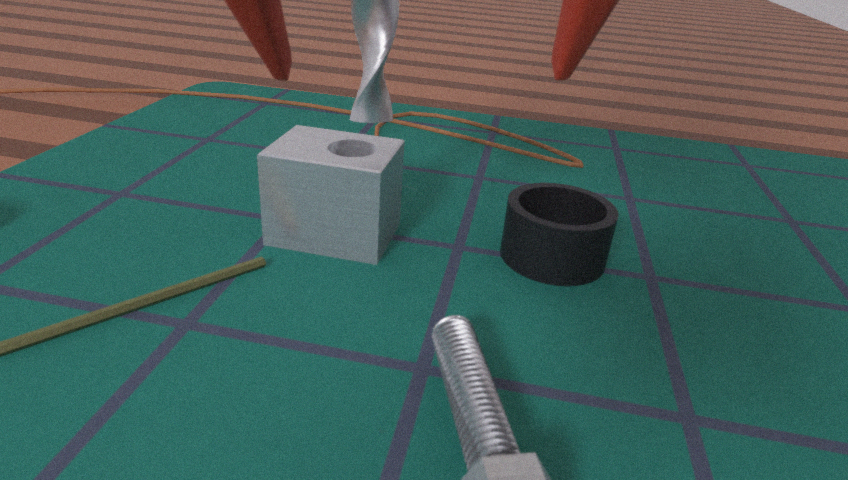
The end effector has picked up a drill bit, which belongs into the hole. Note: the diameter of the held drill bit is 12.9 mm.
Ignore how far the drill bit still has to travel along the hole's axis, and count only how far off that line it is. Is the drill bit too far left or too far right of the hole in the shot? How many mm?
Right, 5.4 mm

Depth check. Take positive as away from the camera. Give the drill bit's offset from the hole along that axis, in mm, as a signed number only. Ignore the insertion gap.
+1.8

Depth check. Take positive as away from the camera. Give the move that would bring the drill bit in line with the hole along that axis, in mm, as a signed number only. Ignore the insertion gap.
-1.8

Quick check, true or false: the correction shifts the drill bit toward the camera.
True
